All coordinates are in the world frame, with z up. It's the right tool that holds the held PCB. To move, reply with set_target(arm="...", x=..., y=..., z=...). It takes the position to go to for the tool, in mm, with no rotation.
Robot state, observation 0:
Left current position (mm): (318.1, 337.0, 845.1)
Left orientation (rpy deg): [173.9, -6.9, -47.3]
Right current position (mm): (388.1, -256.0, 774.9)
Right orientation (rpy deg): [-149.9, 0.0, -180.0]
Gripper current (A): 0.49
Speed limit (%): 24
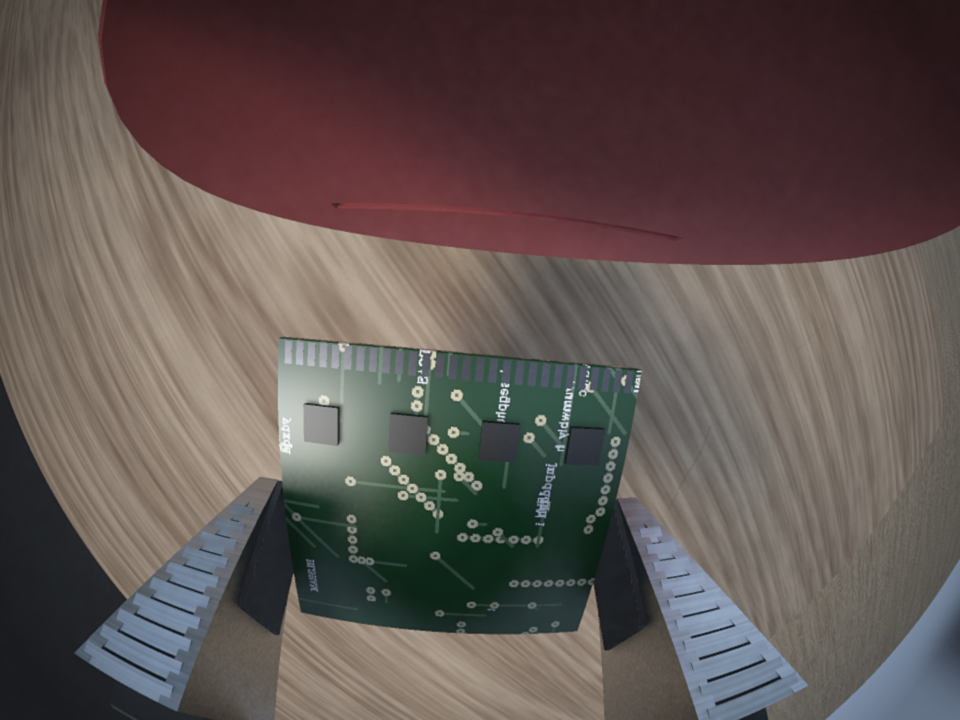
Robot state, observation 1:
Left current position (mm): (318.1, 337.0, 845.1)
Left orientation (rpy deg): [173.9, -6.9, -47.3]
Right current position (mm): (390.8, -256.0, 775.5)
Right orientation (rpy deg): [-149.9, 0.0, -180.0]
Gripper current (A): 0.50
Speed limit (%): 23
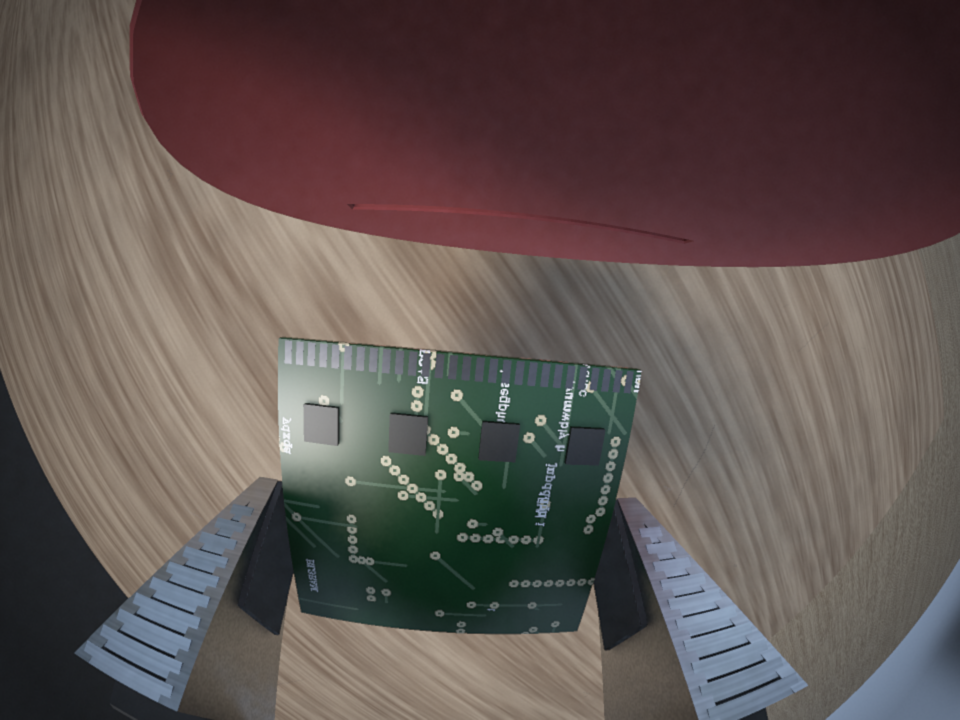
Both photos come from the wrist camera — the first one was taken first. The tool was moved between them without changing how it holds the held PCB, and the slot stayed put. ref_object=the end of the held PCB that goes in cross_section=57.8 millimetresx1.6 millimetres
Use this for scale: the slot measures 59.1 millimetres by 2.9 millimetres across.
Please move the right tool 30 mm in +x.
set_target(arm="right", x=420.8, y=-256.0, z=775.5)
